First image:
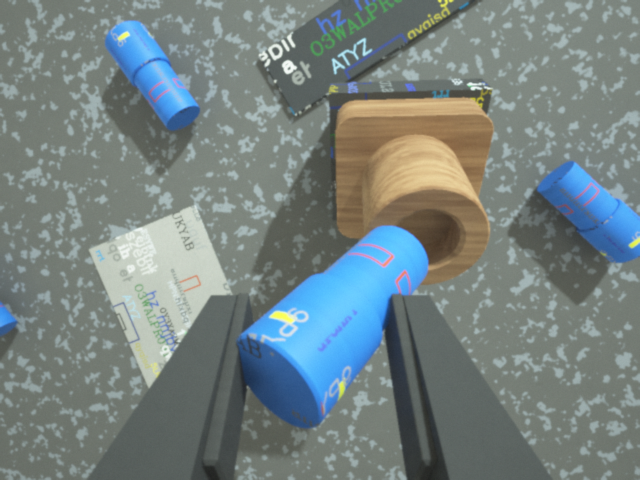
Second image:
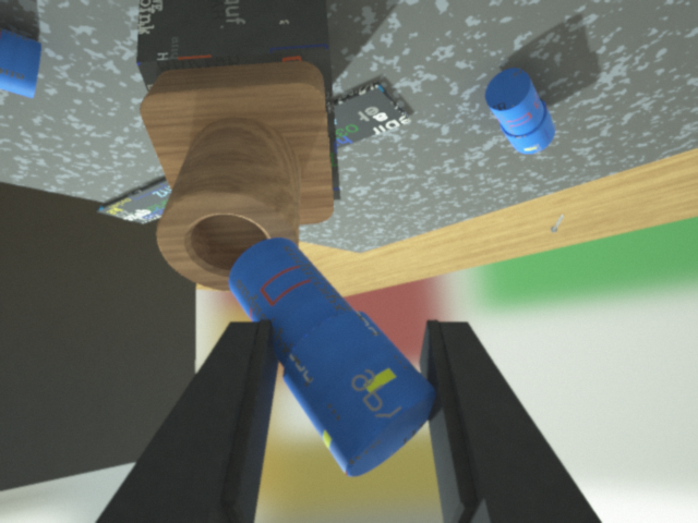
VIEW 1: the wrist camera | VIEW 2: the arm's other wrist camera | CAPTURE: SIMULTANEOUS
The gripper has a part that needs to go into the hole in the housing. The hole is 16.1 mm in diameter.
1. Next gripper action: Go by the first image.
Tilt the part's rear end 30° right and 13° to the far side, pivoting on its tip. Move the part 7.6 mm right and 2.5 mm to the far side. Then slide it straight in.
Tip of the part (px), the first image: (394, 257)
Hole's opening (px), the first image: (426, 241)
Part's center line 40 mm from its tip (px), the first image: (275, 382)
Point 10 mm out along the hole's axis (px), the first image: (433, 269)
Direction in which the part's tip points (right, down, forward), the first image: [0.59, -0.44, 0.68]
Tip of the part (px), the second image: (265, 269)
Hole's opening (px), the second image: (229, 247)
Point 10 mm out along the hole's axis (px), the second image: (222, 282)
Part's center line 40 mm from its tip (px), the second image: (394, 434)
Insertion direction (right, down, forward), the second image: [-0.06, -0.70, 0.71]
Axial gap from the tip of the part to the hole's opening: 6.8 mm
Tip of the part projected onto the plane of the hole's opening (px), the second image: (268, 246)
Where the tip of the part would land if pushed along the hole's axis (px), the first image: (391, 239)

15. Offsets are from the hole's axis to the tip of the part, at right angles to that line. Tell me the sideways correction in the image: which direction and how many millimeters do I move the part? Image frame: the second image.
Left, 7.8 mm

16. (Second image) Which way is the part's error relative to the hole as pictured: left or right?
Right
